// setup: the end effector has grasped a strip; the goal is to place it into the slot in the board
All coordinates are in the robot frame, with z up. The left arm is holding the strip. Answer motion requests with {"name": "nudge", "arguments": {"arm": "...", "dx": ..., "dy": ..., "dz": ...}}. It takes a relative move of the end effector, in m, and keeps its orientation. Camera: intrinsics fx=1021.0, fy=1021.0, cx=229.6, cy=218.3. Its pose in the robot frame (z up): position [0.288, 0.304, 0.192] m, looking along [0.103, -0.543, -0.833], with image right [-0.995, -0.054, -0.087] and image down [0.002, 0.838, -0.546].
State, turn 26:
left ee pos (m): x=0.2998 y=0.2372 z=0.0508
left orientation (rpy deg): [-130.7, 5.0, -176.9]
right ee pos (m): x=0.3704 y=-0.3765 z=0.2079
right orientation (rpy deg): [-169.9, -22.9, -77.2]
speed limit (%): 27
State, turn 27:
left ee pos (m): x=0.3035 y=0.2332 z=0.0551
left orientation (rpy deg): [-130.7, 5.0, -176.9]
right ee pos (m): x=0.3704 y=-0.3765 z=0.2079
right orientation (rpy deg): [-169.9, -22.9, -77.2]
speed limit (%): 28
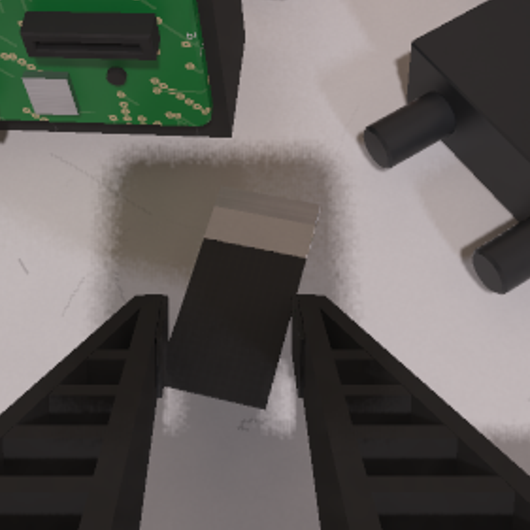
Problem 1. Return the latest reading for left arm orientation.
[-130.7, 5.0, -176.9]
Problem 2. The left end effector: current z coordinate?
0.0551 m
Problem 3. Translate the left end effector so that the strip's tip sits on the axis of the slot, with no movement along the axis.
{"name": "nudge", "arguments": {"arm": "left", "dx": 0.0294, "dy": -0.0017, "dz": 0.0167}}
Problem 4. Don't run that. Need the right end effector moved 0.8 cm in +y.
{"name": "nudge", "arguments": {"arm": "right", "dx": 0.0000, "dy": 0.0080, "dz": 0.0000}}
